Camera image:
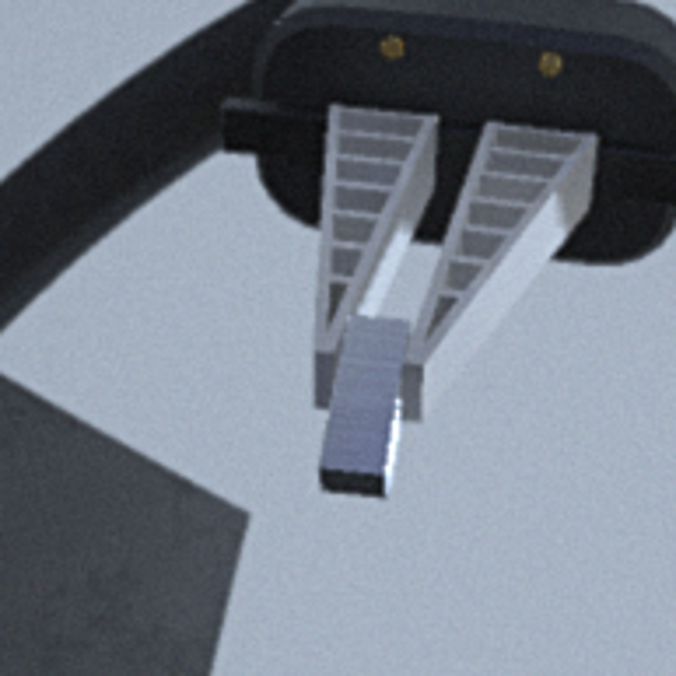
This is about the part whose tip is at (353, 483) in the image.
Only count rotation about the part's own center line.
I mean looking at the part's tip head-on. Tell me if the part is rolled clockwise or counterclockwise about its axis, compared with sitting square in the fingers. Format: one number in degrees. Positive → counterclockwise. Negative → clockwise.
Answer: -2
